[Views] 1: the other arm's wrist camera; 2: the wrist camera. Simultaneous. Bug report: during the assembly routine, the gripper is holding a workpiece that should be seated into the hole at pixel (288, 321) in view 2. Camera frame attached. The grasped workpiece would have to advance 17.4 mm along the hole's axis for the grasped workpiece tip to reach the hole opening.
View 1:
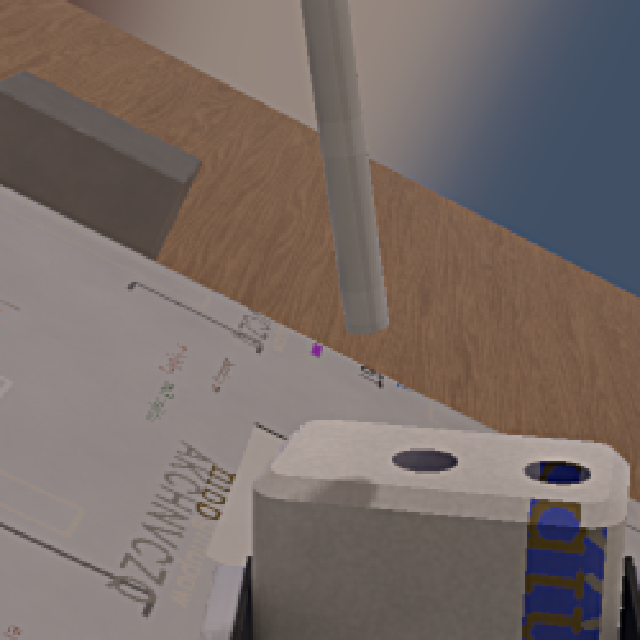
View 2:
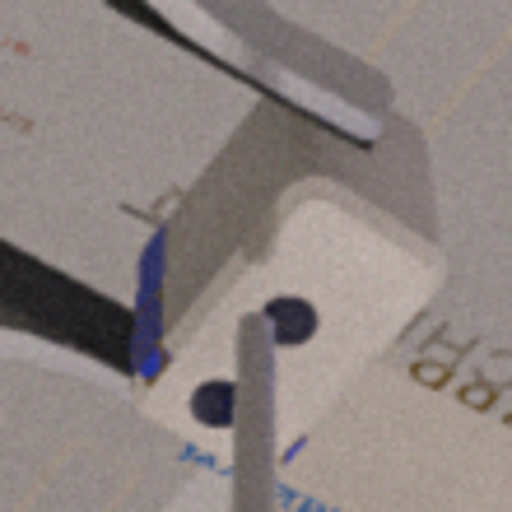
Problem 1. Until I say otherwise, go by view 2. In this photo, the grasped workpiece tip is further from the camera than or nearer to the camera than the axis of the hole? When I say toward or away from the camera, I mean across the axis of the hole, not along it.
Nearer
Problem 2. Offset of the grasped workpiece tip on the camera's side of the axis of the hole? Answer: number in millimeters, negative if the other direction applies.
9
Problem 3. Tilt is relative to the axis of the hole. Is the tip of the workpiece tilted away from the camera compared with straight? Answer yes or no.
yes
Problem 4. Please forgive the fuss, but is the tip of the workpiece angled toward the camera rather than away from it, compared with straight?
No
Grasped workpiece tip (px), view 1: (367,325)
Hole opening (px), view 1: (425,460)
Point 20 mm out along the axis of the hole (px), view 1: (431,286)
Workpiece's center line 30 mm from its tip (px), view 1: (328,33)
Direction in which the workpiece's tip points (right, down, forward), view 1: [0.11, 0.94, 0.34]
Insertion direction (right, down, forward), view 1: [-0.04, 0.97, 0.25]
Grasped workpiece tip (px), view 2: (256,329)
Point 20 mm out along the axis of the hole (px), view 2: (292,409)
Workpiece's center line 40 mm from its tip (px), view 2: (254,473)
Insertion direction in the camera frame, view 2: [-0.02, -0.60, 0.80]
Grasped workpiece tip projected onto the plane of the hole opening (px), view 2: (254,254)
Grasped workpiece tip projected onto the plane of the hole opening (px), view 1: (363,484)
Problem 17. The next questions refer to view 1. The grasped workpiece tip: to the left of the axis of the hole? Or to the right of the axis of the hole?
Left
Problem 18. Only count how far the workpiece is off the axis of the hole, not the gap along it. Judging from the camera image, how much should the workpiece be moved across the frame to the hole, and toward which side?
7 mm toward the right
